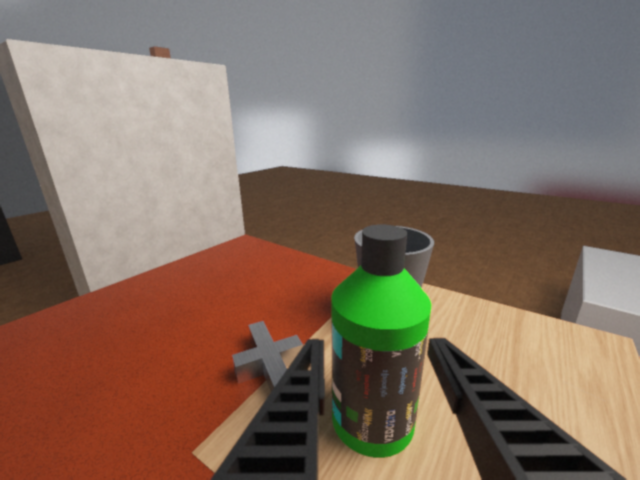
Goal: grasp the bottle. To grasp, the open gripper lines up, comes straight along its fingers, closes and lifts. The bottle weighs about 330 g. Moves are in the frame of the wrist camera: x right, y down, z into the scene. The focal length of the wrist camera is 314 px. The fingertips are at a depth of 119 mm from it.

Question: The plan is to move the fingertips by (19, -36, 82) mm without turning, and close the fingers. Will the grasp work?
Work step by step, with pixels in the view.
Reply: Open fingertips: (352, 247) and (413, 247)
Their height above the table: 154 mm
Way in: clear.
The fingers overlap it by 12 mm from their tips.
Width at the pads: 27 mm
Once gripped, the pads press on it about 10° from head-on.
Weight: about 330 g
Center of mass: (376, 353)
The pads can hold that.
Answer: Yes

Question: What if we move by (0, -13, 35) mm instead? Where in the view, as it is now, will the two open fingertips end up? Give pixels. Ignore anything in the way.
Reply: (323, 296) and (403, 295)

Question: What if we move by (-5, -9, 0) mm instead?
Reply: (309, 323) and (412, 322)
